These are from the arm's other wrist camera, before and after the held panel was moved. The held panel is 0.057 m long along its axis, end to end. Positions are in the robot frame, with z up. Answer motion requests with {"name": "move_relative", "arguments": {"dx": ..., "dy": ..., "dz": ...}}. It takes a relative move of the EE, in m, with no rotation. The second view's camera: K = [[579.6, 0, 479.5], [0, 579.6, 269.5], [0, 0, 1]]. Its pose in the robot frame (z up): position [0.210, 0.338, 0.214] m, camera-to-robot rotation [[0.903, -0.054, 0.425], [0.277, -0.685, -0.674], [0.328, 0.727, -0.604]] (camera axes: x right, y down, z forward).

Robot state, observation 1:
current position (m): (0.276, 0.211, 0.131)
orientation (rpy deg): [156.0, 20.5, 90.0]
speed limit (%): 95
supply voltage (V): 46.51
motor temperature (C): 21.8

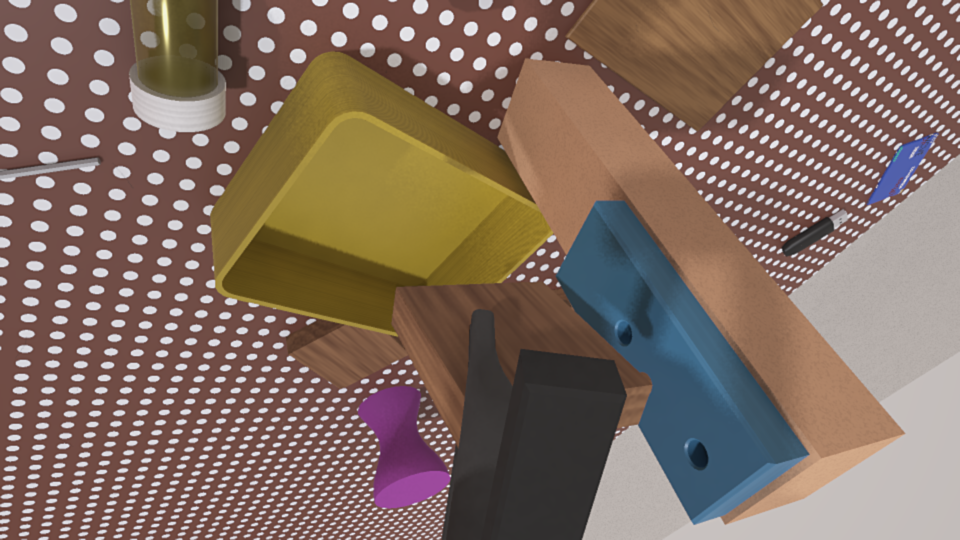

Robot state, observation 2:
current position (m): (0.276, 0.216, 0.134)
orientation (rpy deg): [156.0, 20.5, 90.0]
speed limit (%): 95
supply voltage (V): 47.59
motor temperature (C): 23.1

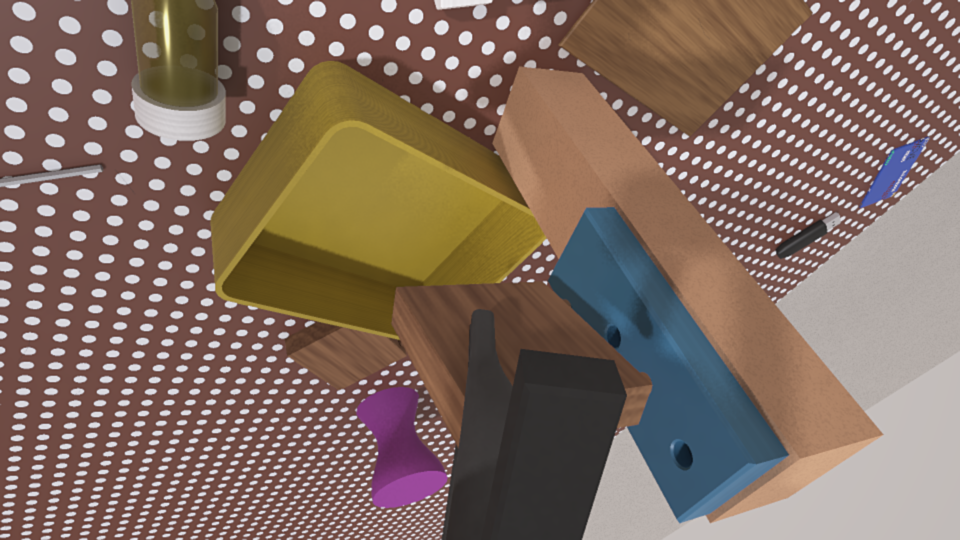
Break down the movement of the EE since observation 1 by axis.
(0.000, 0.005, 0.003)

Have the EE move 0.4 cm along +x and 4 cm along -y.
{"name": "move_relative", "arguments": {"dx": 0.004, "dy": -0.040, "dz": 0.000}}

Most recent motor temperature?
23.1 C
